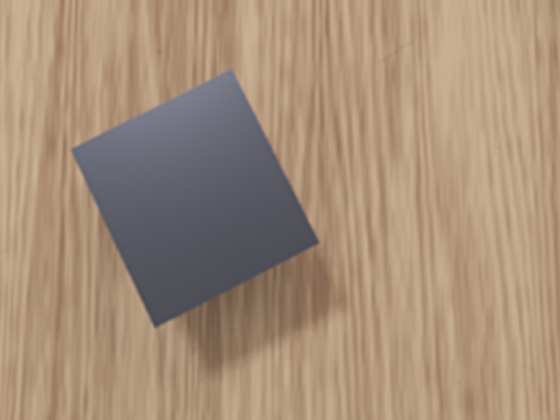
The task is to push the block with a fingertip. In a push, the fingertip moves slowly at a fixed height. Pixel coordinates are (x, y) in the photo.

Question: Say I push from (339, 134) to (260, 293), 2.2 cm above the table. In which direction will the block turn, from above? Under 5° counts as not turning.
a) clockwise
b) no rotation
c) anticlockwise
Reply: a
